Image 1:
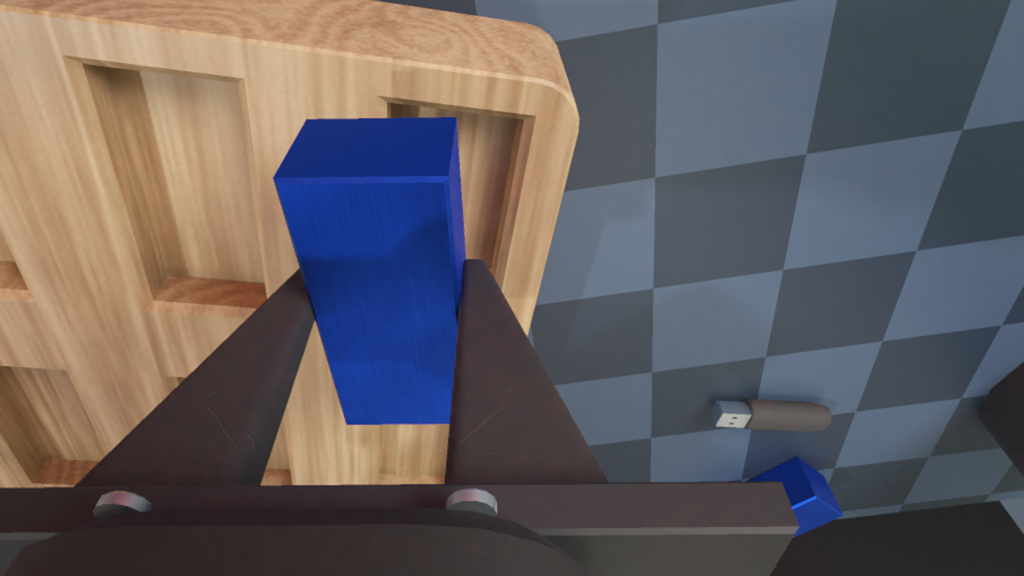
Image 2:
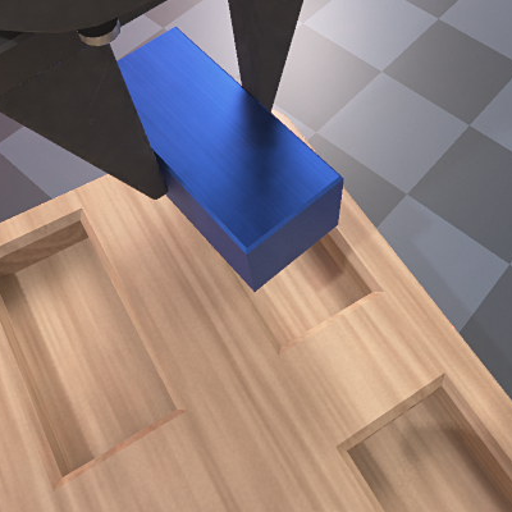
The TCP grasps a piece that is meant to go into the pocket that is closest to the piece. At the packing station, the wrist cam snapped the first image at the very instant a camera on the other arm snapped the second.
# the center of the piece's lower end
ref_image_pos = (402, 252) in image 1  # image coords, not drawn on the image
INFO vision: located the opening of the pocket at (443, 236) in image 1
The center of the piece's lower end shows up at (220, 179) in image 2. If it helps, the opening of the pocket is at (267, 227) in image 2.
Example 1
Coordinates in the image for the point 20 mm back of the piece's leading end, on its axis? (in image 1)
(388, 321)
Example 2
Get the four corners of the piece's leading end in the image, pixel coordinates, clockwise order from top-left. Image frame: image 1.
(312, 120), (453, 119), (469, 349), (365, 350)
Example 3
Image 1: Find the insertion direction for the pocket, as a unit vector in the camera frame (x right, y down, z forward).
[-0.05, -0.66, 0.75]
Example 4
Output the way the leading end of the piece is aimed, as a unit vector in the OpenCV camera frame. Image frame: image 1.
[0.00, -0.65, 0.76]
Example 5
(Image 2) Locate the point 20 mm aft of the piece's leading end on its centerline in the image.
(207, 127)
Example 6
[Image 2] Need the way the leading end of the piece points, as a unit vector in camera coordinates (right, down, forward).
[0.01, 0.44, 0.90]
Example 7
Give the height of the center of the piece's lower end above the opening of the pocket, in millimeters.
18.6 mm
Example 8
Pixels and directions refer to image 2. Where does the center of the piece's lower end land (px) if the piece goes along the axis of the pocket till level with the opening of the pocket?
(226, 218)
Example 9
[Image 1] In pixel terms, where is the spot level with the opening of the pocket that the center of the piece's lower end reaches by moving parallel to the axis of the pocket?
(409, 201)
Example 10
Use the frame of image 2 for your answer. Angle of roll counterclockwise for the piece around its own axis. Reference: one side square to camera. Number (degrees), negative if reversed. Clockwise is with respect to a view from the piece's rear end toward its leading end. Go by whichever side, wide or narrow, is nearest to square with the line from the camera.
+26
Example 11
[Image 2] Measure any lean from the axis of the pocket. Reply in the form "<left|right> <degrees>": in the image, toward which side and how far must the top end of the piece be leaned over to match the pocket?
right 2
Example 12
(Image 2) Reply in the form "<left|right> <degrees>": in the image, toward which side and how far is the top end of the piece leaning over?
left 2
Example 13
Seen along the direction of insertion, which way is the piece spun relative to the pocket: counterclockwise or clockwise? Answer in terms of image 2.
It's spun counterclockwise.
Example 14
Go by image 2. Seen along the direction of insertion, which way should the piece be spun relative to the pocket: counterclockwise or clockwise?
It should be spun clockwise.
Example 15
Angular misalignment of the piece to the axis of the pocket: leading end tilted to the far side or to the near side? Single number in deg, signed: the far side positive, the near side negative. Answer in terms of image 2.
+1
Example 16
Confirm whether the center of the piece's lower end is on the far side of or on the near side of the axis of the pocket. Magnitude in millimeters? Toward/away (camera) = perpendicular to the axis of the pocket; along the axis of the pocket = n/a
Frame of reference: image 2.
Far side, 4.1 mm
